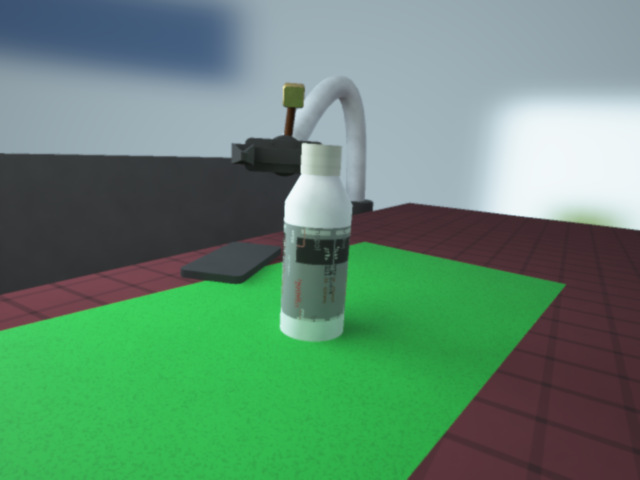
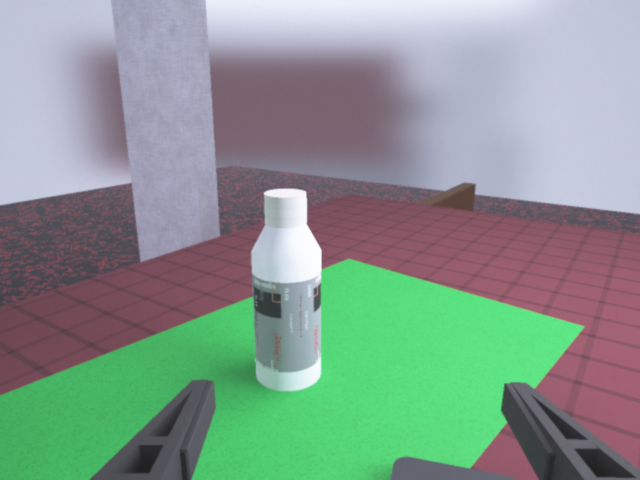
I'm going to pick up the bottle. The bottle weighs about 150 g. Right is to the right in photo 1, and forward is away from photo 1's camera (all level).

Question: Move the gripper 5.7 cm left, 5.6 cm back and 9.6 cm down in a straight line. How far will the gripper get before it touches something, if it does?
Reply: About 11.8 cm
